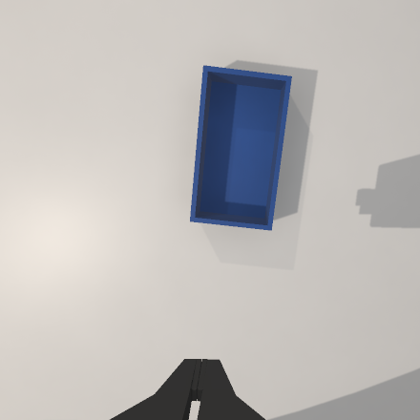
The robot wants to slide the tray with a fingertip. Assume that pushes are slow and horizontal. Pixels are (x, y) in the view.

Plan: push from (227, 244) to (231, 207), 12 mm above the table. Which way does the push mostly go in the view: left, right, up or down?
up

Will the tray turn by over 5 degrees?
No.
